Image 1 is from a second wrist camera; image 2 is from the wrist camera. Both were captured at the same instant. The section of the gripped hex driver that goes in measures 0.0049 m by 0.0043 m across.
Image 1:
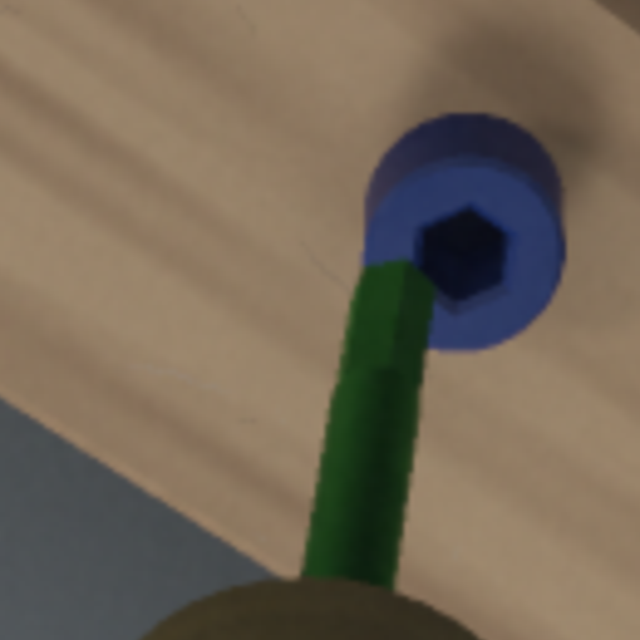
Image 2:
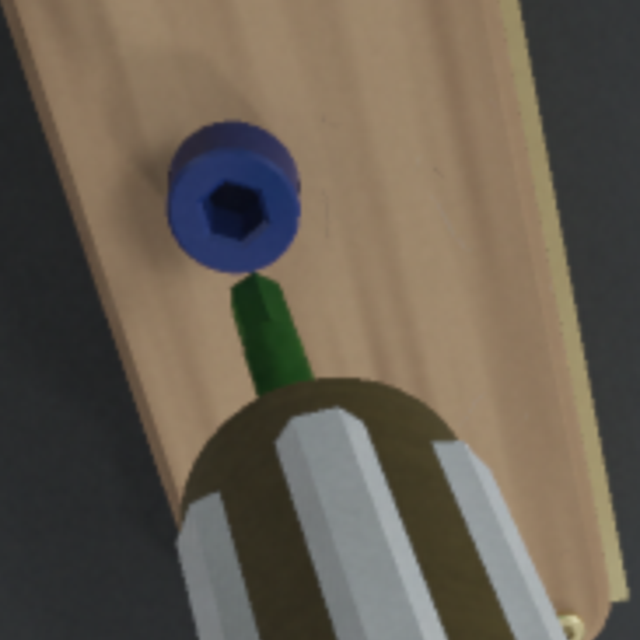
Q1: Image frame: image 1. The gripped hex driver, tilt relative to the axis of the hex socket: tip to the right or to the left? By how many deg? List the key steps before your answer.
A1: Tip at (393, 292)
20 mm back along its center line: (356, 526)
If it were straight, that would be at (390, 480)
The difference has a component of 34.2 px to the left
At about 19.42 px/mm, that's 34.2 / 19.42 = 1.8 mm
Its back end leans asin(1.8 / 20) = 5° that way, so its tip points to the right
Answer: 5° right
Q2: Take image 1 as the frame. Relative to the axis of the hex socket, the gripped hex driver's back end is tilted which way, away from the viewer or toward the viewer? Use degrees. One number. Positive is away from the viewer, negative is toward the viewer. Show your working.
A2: If it were straight, the gripped hex driver would be seen about 27° from end-on
It's seen about 35° from end-on
Its back end leans 35 - 27 = 8° away from the viewer, so its tip points toward the viewer
Answer: +8
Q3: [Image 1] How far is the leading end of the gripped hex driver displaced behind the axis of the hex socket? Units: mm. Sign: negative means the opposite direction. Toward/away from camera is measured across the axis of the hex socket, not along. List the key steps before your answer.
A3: Image 1: tip at (393, 292), hex socket at (463, 259)
Image 2: tip at (255, 297), hex socket at (233, 214)
Let g be the gap along the axis, d the offset away from image 1's camera, and s the offset to the right in image 1
s ≈ -3.9 mm
In image 1 it looks 1.5 mm out along the axis: 0.44 g + 0.9 d + 0.02 s = 1.5
In image 2 it looks 6.7 mm out along the axis: 0.43 g - 0.73 d - 0.53 s = 6.7
Solving: g = 7.5 mm, d = -1.9 mm
Answer: -1.9
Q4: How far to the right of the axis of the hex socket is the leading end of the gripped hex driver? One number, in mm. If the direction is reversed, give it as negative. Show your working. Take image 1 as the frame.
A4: Tip at (393, 292), hex socket at (463, 259)
Gap along the axis ≈ 7.4 mm
Pushed straight in, it lands at (394, 229)
Its miss has a component of 69.6 px to the left
Scale that way ≈ 17.66 px/mm
Offset = 69.6 / 17.66 = 3.9 mm
Answer: -3.9
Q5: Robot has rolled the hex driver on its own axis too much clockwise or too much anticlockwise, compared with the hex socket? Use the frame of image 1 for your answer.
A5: clockwise
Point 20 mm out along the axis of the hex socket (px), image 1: (466, 439)
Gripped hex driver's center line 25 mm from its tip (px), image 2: (301, 433)
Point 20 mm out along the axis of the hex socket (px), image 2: (229, 325)
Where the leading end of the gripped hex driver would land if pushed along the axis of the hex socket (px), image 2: (255, 257)
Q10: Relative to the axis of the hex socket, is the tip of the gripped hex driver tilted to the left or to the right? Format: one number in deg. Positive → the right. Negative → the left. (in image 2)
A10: -9
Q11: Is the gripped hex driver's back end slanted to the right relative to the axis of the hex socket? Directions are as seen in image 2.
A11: Yes
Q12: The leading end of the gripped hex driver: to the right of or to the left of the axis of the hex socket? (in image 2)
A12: Right
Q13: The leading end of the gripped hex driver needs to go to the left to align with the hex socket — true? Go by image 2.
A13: Yes
